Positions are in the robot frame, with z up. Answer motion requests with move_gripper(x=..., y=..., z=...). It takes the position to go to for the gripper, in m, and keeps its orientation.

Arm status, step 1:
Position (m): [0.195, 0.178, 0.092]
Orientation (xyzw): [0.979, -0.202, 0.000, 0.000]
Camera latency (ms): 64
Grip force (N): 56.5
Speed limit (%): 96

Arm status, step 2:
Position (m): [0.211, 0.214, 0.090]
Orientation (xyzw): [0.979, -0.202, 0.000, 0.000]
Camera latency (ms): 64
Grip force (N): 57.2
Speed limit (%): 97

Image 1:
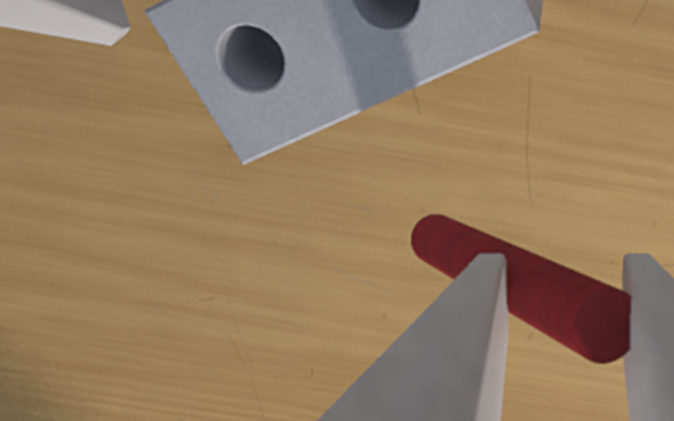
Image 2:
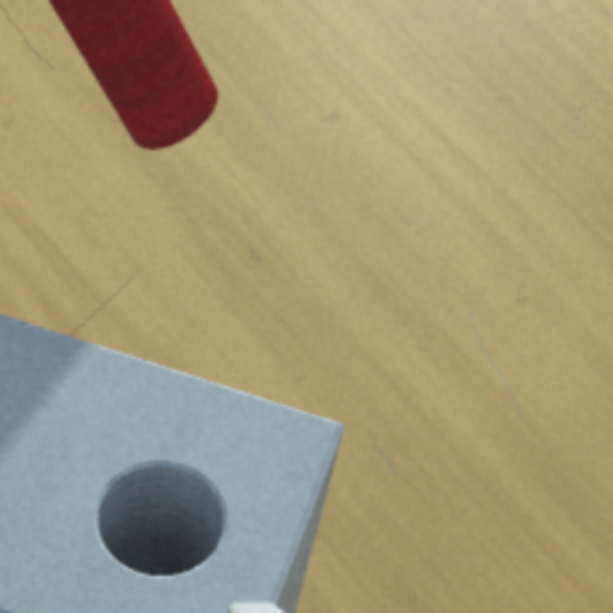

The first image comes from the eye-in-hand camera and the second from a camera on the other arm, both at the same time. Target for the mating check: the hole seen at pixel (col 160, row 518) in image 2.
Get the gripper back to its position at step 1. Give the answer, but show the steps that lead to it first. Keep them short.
Now at [0.211, 0.214, 0.090]
Move by [-0.016, -0.036, 0.002]
x: 0.211 - 0.016 = 0.195
y: 0.214 - 0.036 = 0.178
z: 0.090 + 0.002 = 0.092
Answer: move_gripper(x=0.195, y=0.178, z=0.092)
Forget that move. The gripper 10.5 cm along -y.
move_gripper(x=0.211, y=0.109, z=0.090)
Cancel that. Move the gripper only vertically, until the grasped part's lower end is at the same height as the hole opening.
move_gripper(x=0.211, y=0.214, z=0.087)
